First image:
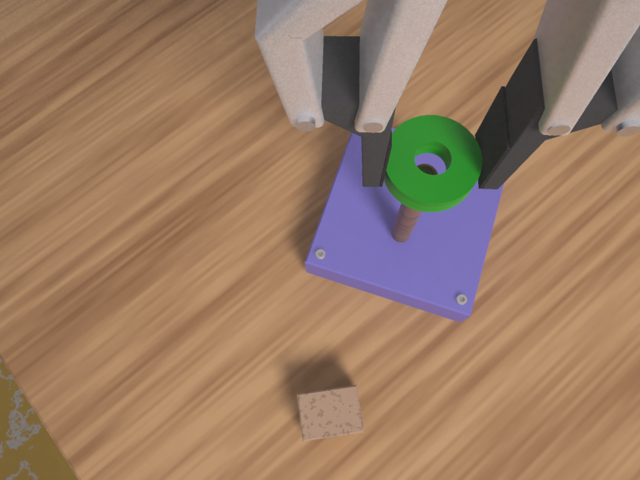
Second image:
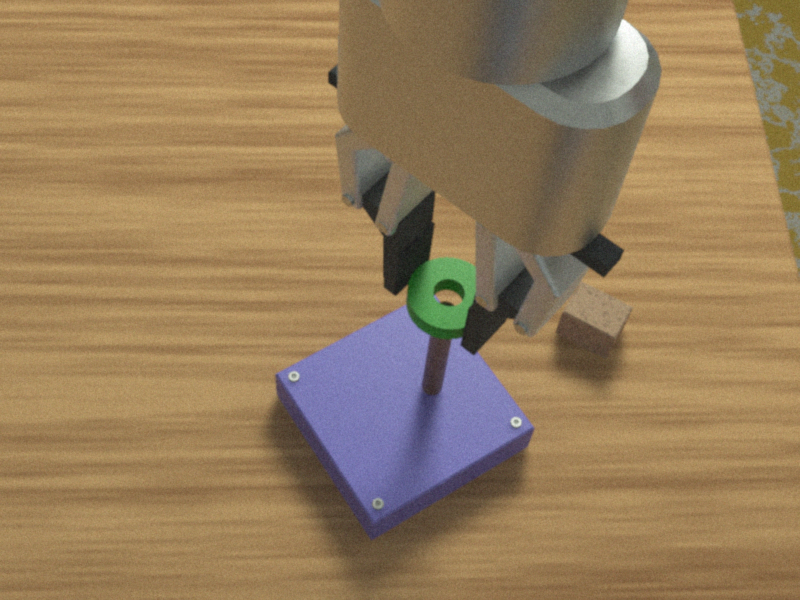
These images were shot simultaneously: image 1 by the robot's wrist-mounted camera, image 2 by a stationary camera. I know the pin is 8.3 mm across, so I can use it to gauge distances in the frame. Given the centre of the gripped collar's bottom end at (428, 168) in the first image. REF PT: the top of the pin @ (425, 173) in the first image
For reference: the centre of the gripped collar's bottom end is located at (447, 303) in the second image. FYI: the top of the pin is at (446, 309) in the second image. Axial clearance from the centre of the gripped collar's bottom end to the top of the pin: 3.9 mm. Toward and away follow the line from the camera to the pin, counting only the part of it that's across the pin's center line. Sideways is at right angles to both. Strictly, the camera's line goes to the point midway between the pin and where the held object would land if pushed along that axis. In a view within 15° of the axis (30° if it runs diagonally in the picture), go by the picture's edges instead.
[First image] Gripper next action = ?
It's lined up and straight, so guide it straight on.
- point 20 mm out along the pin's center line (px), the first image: (438, 143)
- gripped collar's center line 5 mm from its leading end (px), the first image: (431, 161)
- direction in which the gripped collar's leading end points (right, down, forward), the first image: [0.03, 0.29, 0.96]
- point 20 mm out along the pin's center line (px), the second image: (451, 280)
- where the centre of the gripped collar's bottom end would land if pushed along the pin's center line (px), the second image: (446, 309)
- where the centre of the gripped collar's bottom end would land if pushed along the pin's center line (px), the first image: (425, 174)
